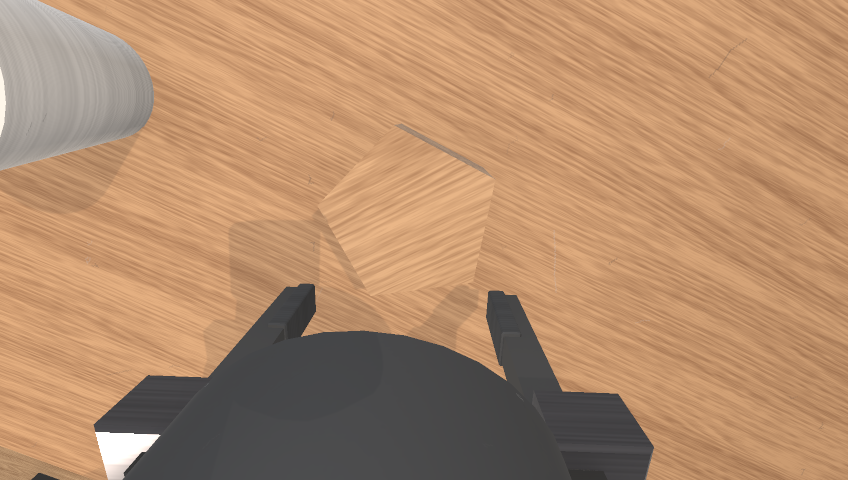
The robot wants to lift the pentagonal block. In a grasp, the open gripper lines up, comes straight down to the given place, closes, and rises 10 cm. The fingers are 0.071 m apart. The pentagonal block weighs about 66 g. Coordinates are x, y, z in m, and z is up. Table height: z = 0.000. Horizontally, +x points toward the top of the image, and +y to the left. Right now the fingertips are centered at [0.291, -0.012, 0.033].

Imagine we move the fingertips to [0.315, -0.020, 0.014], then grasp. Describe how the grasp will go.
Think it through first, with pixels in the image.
Open fingertips: [340, 230] and [501, 236]
Their height above the table: 0.014 m
Way in: clear.
The fingers overlap it by 0.023 m from their tips.
Width at the pads: 0.056 m
Once gripped, the pads press on it about 20° from head-on.
Weight: about 66 g
Center of mass: [412, 209], 0.012 m horizontally from the middle of where it's gripped
The pads can hold that.
Answer: It's held firmly, and lifts cleanly.

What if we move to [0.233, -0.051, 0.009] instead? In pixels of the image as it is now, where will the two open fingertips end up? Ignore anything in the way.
[412, 380] and [550, 386]

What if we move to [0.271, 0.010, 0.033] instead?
[269, 340] and [434, 346]

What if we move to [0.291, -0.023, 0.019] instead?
[349, 284] and [507, 290]

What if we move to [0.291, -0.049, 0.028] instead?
[405, 293] and [573, 299]
